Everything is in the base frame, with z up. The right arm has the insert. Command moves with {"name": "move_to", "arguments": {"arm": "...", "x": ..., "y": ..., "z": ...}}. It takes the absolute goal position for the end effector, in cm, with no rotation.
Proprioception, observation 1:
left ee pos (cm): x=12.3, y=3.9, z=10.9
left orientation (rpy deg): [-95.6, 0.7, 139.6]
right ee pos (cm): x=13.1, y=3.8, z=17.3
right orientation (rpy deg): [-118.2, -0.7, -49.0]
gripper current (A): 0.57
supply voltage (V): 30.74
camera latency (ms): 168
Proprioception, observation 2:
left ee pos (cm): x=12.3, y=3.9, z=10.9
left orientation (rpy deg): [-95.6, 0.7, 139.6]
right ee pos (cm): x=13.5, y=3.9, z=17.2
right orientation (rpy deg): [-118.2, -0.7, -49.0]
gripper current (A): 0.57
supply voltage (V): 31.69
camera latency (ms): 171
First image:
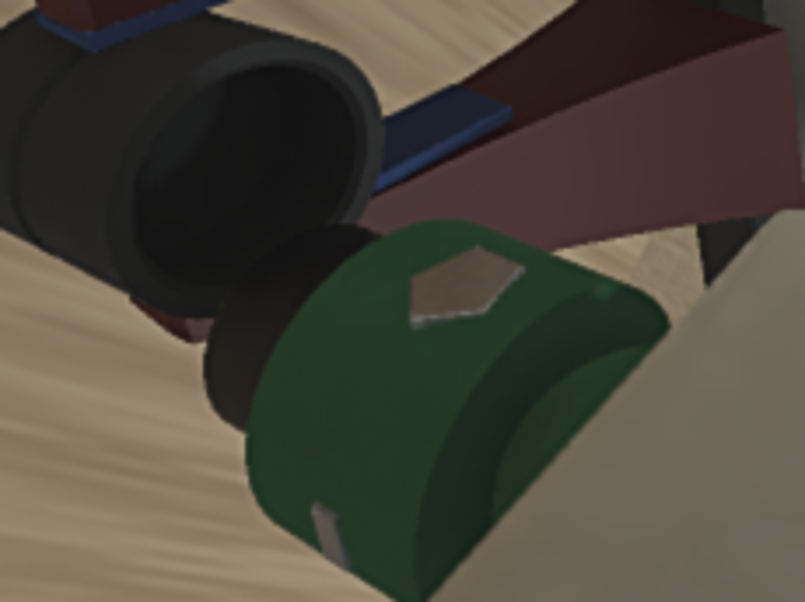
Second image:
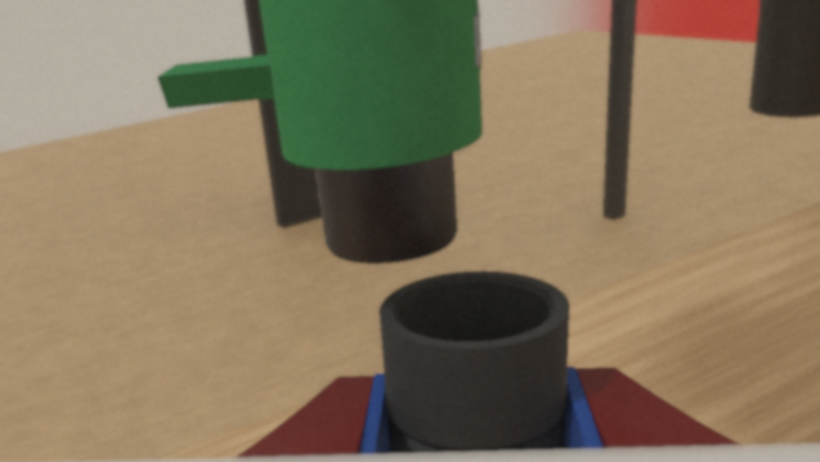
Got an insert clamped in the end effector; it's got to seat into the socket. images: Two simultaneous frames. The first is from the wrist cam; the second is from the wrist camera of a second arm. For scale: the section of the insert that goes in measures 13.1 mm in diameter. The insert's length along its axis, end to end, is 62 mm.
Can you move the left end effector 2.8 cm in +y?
{"name": "move_to", "arguments": {"arm": "left", "x": 12.3, "y": 6.7, "z": 10.9}}

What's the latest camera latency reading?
171 ms

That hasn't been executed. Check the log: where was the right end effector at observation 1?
x=13.1, y=3.8, z=17.3
